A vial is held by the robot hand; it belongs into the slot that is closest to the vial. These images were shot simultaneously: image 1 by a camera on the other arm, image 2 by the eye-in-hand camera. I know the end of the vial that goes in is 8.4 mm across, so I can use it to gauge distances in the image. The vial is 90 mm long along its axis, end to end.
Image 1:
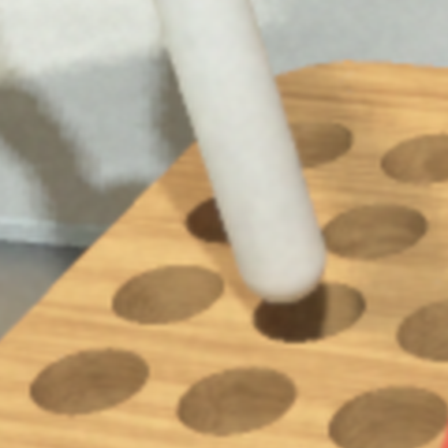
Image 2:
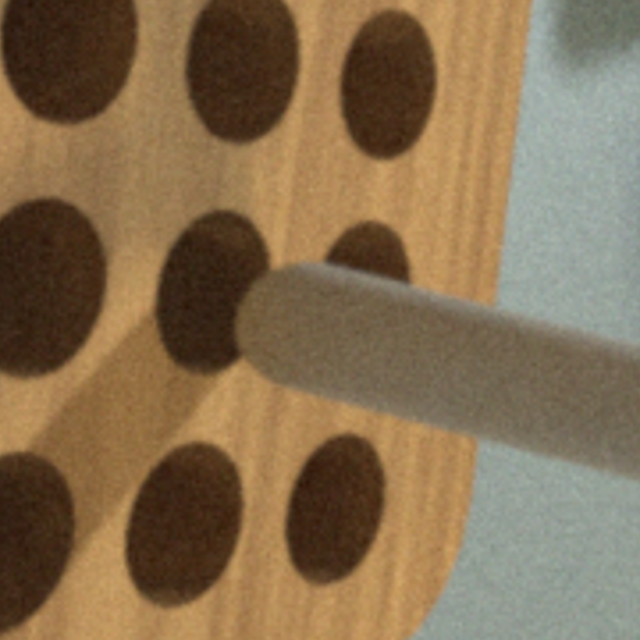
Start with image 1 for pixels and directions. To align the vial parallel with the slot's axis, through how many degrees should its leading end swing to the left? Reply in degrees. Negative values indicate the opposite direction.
7.9

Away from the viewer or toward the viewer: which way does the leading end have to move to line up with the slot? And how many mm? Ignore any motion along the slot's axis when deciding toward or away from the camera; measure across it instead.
0 mm

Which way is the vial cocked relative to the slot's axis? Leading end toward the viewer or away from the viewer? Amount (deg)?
away, 0.2°

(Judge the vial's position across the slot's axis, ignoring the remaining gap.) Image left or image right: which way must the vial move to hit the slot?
Image right
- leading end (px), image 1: (293, 293)
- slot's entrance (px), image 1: (308, 311)
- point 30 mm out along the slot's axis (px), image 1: (270, 34)
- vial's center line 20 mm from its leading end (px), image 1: (238, 117)
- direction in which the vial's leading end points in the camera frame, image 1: [0.18, 0.89, 0.41]
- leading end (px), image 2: (251, 311)
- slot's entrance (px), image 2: (215, 292)
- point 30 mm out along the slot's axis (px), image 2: (622, 345)
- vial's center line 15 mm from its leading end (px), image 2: (455, 364)
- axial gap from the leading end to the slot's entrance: 2 mm
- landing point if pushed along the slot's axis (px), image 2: (221, 307)
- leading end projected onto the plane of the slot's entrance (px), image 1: (296, 314)
